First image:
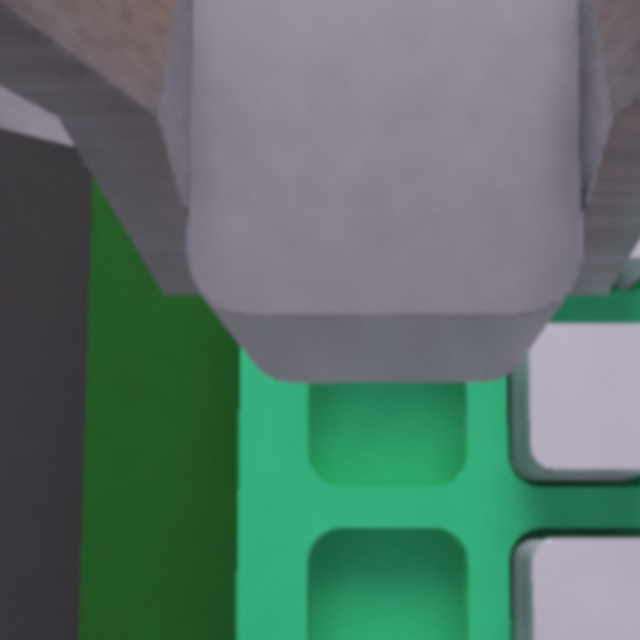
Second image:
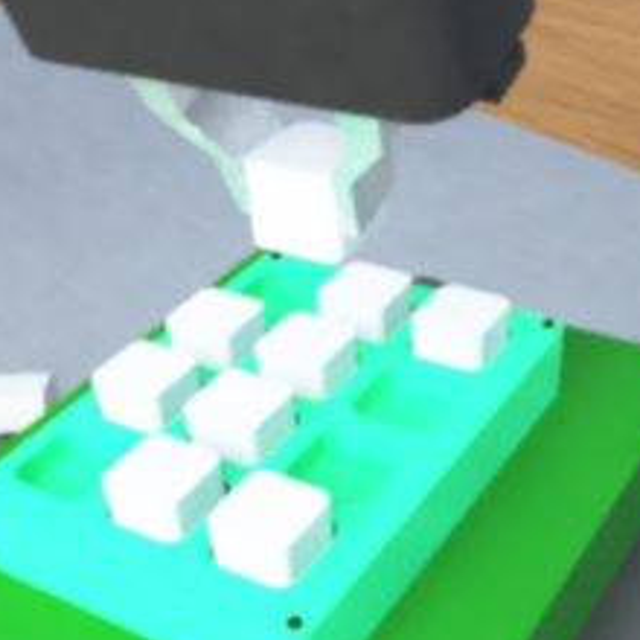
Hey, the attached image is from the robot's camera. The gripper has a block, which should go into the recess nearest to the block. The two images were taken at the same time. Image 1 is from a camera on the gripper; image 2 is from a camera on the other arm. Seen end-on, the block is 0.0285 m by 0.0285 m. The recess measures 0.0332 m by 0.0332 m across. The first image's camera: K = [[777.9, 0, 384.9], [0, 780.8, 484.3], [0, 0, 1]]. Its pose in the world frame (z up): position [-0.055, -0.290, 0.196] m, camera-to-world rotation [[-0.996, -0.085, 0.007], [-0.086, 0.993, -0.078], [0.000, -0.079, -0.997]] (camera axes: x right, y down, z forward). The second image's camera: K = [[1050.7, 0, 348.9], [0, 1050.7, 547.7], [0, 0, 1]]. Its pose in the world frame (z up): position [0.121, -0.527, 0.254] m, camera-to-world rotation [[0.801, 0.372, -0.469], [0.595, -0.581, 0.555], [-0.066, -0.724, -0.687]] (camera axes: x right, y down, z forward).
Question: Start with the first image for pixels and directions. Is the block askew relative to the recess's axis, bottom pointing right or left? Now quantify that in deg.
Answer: Right, 1°
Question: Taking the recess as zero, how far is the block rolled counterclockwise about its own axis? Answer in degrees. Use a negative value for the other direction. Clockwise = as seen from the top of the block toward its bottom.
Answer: 0
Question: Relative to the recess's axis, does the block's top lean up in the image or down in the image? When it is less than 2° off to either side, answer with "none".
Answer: none
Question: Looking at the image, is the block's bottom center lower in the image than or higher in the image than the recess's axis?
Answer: Higher
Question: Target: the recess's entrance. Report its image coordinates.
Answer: (387, 407)
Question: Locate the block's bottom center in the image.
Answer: (386, 244)
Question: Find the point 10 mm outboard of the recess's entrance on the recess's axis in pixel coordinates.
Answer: (387, 398)
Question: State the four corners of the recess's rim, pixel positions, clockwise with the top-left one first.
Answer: (308, 329), (466, 329), (467, 487), (307, 487)
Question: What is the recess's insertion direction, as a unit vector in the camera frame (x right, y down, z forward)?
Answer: [0.00, 0.08, 1.00]
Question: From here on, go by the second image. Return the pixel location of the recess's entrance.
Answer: (345, 463)
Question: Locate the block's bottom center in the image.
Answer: (321, 230)
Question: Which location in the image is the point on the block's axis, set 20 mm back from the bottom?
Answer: (315, 158)
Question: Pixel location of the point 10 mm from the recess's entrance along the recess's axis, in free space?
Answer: (342, 439)
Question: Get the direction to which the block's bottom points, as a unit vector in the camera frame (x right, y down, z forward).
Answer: [0.06, 0.72, 0.69]
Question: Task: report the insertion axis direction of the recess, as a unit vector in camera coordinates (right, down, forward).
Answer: [0.07, 0.72, 0.69]
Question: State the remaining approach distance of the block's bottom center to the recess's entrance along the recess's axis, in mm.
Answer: 83.7 mm
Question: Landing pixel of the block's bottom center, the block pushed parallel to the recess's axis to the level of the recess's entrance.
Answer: (342, 466)
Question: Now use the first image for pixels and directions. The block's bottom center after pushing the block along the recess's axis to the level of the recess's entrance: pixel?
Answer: (386, 399)
